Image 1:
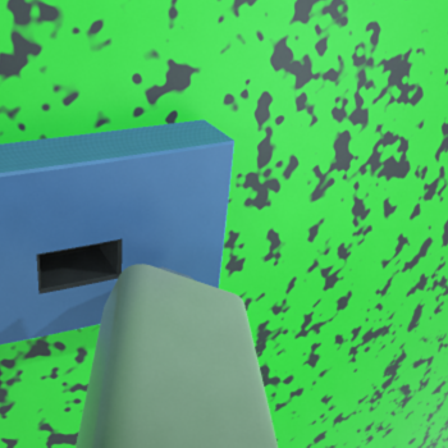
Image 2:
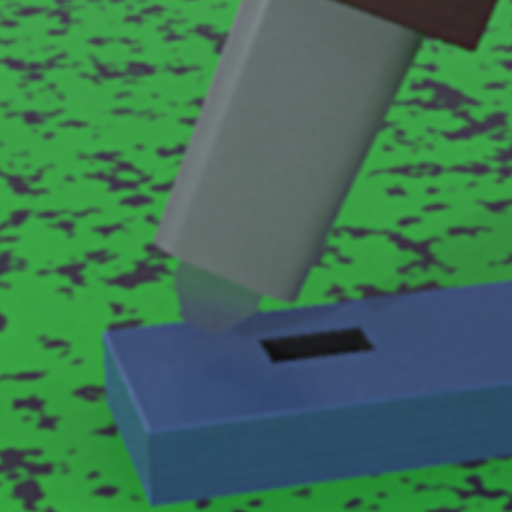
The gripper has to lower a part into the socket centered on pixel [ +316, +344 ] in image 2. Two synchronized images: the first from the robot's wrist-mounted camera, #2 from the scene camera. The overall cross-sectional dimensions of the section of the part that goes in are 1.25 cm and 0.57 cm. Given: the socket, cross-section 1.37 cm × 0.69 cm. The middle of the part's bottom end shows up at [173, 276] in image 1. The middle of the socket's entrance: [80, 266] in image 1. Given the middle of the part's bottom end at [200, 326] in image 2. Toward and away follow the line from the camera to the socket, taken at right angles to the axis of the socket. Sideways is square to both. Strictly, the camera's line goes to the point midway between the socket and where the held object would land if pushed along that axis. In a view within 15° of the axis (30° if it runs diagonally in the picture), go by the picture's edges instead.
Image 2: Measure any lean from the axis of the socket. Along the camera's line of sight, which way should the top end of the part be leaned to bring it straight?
Toward the camera
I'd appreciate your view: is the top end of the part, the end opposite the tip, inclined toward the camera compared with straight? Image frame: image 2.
No
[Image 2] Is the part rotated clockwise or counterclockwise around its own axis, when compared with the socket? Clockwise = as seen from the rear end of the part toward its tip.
Clockwise
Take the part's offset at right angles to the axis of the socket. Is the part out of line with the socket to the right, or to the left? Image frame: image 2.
left
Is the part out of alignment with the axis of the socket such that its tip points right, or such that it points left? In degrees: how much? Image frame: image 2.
Left, 24 degrees
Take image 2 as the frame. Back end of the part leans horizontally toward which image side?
Right
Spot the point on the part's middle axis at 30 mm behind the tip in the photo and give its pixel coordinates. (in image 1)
[175, 406]
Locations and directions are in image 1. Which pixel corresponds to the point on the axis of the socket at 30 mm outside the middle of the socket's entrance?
[156, 386]
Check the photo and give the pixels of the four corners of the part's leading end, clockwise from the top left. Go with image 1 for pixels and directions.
[162, 266], [189, 276], [184, 285], [156, 276]
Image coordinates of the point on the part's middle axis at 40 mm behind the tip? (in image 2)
[313, 63]
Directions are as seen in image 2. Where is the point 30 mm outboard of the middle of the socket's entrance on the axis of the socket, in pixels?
[313, 143]
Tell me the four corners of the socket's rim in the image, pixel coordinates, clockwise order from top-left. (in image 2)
[263, 341], [356, 329], [370, 348], [275, 361]
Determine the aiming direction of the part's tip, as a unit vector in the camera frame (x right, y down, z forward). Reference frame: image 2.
[-0.39, 0.89, 0.25]
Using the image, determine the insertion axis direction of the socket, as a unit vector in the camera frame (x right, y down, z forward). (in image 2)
[0.02, 0.91, 0.42]
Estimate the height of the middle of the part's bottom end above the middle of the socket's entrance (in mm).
3 mm
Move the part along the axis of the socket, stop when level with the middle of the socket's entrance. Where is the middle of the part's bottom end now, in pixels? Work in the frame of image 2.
[201, 348]
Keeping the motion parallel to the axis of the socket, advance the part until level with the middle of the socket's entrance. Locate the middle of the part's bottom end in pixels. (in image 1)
[164, 266]
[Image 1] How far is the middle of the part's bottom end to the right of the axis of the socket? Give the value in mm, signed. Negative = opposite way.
+12
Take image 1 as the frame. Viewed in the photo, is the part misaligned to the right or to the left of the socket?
Right
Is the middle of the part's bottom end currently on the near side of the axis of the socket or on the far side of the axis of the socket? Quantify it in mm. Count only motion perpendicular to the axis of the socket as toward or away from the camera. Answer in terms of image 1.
Far side, 11 mm
